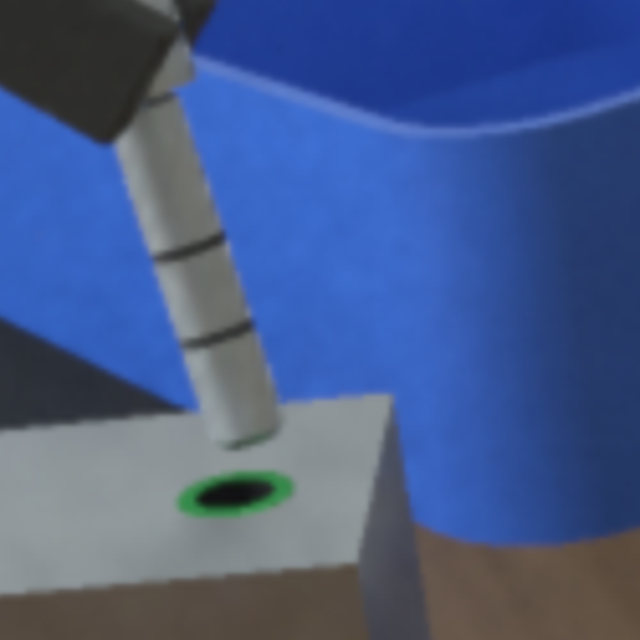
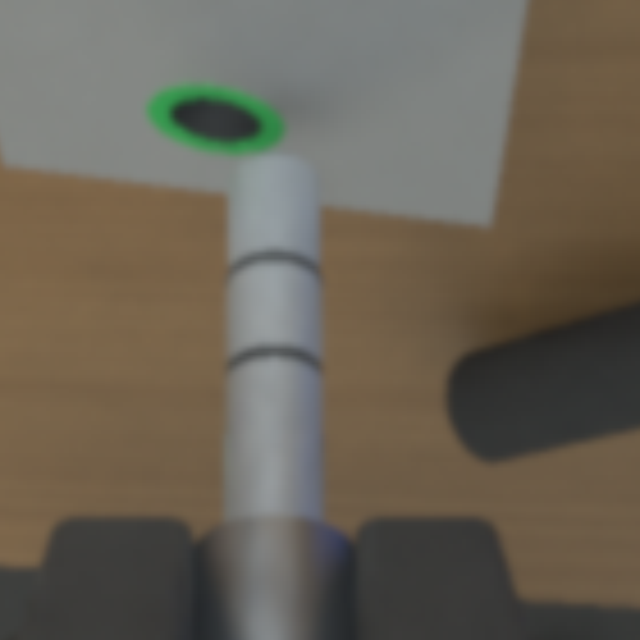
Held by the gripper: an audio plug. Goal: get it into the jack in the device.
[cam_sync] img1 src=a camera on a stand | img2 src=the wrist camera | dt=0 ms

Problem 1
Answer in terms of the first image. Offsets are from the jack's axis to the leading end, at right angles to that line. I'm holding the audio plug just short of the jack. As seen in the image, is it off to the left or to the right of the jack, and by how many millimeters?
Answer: To the right, 2 mm
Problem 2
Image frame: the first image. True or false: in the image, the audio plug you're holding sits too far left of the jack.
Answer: False
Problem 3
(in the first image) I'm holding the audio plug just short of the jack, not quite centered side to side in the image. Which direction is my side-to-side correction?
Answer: Leftward.
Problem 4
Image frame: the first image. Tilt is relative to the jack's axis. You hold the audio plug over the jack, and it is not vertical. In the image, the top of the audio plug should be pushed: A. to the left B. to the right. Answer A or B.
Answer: B
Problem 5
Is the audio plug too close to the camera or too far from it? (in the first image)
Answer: Too far
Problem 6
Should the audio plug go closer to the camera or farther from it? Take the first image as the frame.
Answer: Closer
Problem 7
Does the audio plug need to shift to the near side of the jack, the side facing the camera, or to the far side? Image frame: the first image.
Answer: near
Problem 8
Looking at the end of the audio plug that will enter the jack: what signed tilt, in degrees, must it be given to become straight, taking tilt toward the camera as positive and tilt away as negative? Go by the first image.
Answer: -10°
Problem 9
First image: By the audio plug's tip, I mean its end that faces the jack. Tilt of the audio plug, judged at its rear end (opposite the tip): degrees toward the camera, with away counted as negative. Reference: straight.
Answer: -10°
